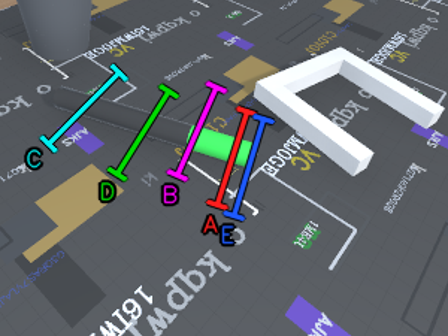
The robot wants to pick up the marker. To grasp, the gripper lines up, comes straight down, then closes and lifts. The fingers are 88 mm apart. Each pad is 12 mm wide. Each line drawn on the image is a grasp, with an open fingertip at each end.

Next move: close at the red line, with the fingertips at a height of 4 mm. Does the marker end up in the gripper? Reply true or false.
true
